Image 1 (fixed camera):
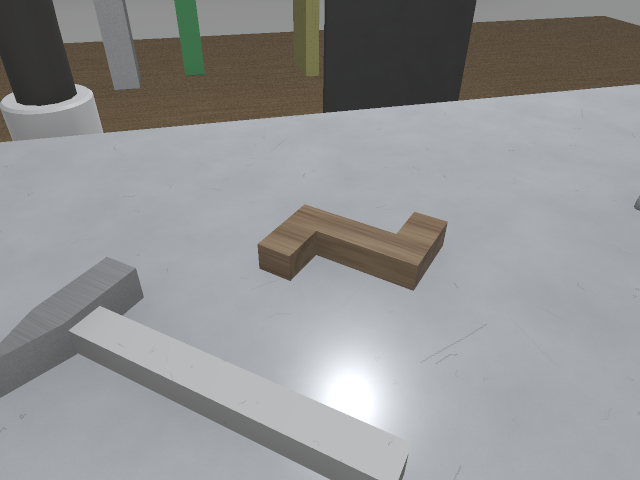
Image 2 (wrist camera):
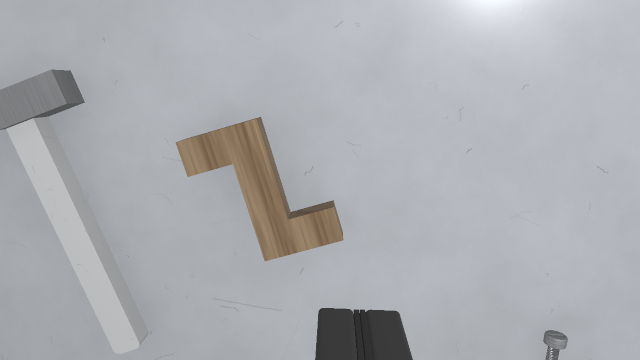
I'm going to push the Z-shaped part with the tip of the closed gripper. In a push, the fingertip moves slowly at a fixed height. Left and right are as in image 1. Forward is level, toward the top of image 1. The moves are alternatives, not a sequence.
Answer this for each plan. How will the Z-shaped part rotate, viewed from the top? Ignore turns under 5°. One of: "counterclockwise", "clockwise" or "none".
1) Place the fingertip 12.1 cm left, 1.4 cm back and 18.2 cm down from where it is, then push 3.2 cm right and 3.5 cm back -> counterclockwise
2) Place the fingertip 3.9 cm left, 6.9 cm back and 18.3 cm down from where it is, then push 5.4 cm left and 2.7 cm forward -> clockwise
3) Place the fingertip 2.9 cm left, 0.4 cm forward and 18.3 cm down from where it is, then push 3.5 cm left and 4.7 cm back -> counterclockwise
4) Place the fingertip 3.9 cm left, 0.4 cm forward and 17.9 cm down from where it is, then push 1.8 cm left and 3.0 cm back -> counterclockwise
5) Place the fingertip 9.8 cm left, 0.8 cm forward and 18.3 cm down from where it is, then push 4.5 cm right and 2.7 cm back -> clockwise
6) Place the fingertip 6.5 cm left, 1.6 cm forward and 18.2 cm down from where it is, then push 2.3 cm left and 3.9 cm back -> counterclockwise
